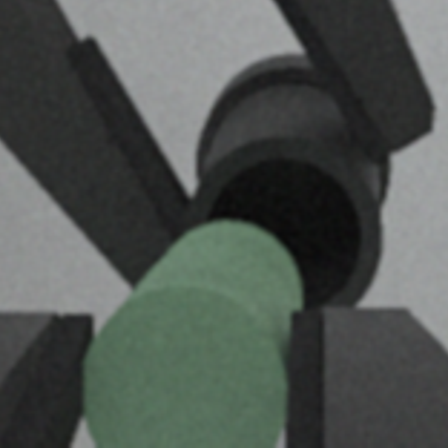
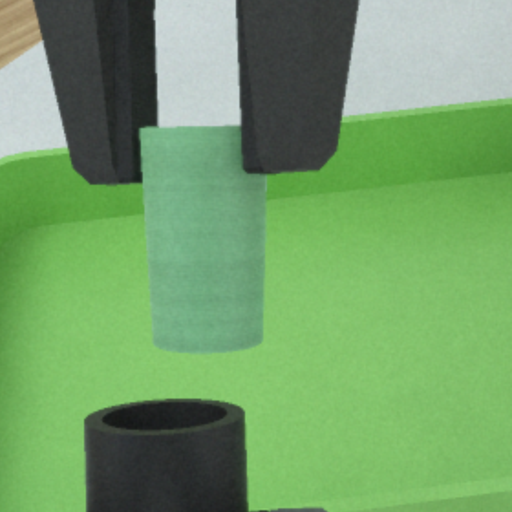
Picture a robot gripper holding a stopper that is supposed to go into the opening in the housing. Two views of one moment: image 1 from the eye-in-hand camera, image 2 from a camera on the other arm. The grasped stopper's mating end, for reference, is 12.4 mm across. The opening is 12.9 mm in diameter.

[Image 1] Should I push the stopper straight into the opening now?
No. Tilt the stopper's rear end 4° to the right and 3° further from the camera, pivoting on its leading end. Move the stopper 3.5 mm to the right and 3.2 mm nearer to the camera. Then slide it straight in.

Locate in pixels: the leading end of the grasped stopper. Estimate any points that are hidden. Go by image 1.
(228, 296)

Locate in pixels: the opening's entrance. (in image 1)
(283, 236)

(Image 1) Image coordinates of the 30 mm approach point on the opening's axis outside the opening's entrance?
(265, 376)

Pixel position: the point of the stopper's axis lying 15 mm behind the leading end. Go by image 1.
(200, 357)

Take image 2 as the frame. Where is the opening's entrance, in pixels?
(165, 415)

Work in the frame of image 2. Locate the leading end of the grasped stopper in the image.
(208, 340)

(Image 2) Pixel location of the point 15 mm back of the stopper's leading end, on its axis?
(205, 196)

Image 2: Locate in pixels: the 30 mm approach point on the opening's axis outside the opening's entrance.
(155, 125)

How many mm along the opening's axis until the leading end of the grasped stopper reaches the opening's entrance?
7.5 mm

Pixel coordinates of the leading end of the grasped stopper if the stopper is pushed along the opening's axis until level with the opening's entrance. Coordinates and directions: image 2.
(210, 413)

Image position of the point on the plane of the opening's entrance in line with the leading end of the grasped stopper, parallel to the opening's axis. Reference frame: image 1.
(235, 266)
